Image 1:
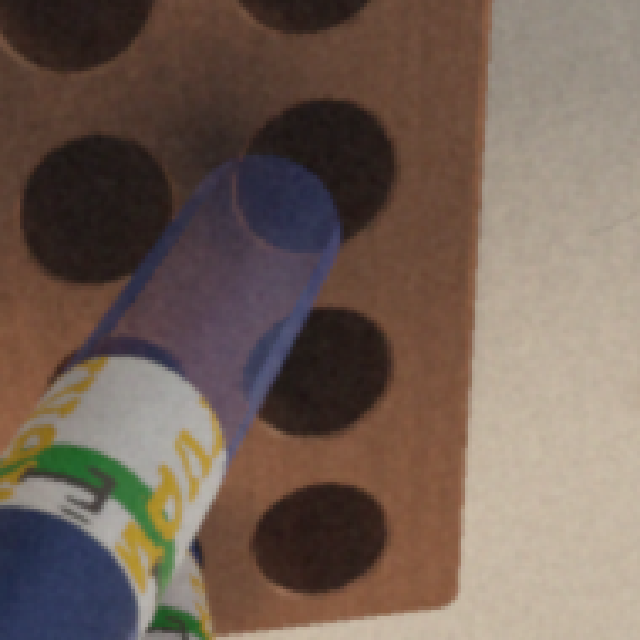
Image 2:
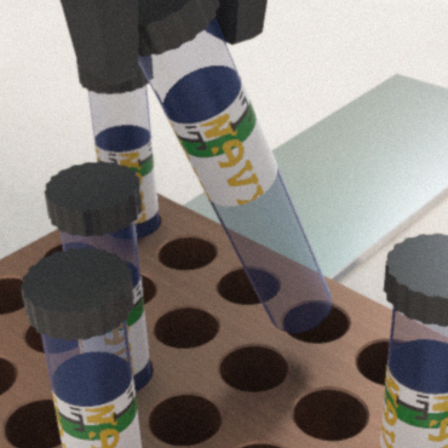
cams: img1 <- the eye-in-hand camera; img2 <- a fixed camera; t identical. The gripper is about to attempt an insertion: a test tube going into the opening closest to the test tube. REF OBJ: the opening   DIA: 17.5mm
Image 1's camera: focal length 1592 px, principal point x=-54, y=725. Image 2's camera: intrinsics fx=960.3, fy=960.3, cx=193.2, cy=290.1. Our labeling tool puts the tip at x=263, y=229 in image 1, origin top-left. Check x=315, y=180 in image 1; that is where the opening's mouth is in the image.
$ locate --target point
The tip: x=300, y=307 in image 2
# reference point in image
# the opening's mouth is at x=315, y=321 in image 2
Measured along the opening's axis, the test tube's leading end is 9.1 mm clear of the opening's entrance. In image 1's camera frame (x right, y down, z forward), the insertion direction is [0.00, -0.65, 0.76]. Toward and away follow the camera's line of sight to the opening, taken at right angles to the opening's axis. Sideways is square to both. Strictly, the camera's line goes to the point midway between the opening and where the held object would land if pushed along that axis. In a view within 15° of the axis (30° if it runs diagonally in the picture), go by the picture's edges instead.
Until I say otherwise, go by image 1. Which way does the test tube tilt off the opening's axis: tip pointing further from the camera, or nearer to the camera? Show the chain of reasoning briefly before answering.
Tip at x=263, y=229
50 mm back along its center line: x=125, y=451
If it were straight, that would be at x=349, y=474
The difference has a component of 86.2 px nearer to the camera
At about 9.95 px/mm, that's 86.2 / 9.95 = 8.7 mm
Its tail end leans asin(8.7 / 50) = 10° that way, so its tip points further from the camera
=> further

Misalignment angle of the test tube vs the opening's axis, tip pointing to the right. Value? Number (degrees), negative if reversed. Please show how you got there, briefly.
Tip at x=263, y=229
50 mm back along its center line: x=125, y=451
If it were straight, that would be at x=349, y=474
The difference has a component of 197.5 px to the left
At about 11.99 px/mm, that's 197.5 / 11.99 = 16.5 mm
Its tail end leans asin(16.5 / 50) = 19° that way, so its tip points to the right
=> 19
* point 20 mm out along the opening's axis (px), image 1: x=349, y=257
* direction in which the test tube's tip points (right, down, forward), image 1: [0.38, -0.60, 0.70]
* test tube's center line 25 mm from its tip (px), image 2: x=272, y=246
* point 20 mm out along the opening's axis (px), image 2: x=317, y=260
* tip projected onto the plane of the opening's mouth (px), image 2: x=300, y=335
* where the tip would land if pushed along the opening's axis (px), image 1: x=251, y=195
